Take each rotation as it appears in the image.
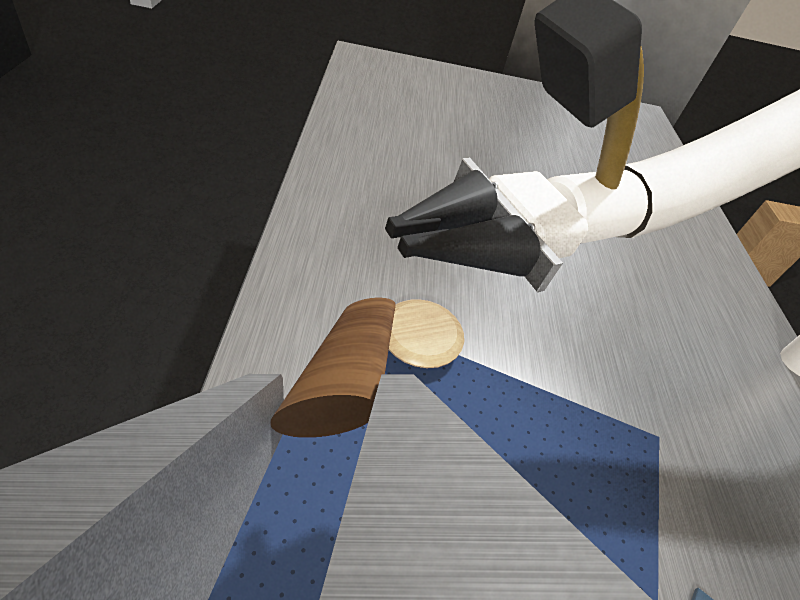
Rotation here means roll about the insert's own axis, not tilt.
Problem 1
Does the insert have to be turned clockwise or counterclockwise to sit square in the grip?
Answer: clockwise
